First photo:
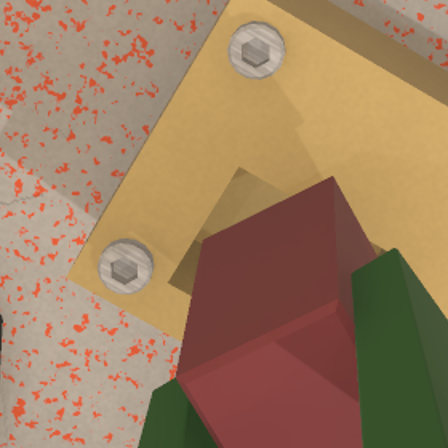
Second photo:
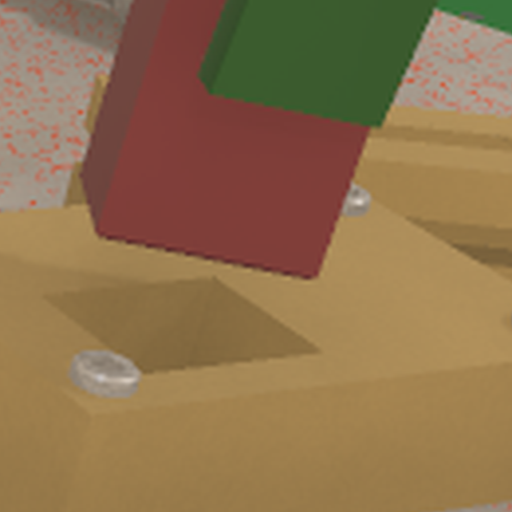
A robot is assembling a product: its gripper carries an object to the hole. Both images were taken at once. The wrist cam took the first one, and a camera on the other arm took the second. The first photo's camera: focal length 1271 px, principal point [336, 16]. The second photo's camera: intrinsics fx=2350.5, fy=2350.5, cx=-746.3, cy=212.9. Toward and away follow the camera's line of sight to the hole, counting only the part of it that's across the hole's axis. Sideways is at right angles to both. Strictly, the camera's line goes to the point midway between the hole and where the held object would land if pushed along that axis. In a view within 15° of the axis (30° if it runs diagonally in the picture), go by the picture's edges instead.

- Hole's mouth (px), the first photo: [286, 272]
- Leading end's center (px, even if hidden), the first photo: [314, 286]
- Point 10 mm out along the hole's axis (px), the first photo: [281, 309]
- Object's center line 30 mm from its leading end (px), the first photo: [314, 436]
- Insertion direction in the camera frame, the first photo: [0.02, -0.22, 0.98]
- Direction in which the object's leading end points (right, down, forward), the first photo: [-0.02, -0.24, 0.97]
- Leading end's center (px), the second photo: [192, 230]
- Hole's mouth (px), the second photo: [180, 323]
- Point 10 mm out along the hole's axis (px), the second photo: [204, 239]
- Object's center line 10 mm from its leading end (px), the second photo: [220, 144]
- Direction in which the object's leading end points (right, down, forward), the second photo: [-0.13, 0.90, 0.42]
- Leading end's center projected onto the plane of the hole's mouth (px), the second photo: [171, 304]
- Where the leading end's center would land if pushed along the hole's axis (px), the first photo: [317, 255]

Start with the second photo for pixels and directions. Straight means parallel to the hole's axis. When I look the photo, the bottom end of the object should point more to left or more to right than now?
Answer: right

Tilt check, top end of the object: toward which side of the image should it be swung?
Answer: Left

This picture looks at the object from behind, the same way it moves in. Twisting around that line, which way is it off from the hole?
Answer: Clockwise.

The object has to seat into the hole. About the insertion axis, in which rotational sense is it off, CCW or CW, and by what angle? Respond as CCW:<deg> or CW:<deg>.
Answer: CW:32

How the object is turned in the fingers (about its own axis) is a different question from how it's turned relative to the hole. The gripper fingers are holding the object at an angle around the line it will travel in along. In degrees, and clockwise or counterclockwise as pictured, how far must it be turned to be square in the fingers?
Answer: 6 degrees, counterclockwise

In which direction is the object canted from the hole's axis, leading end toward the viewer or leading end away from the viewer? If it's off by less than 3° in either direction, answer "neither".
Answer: neither

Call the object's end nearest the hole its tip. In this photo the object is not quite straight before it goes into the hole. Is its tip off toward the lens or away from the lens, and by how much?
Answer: Toward the lens, 2°

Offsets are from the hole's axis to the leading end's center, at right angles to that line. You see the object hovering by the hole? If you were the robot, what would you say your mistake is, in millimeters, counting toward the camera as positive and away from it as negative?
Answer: -4 mm

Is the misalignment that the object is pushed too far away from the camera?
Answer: Yes

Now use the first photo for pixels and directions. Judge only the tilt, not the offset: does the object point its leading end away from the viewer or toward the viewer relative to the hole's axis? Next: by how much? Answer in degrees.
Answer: Toward, 1°

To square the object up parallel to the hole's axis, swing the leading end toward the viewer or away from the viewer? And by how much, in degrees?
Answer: Away, 1°
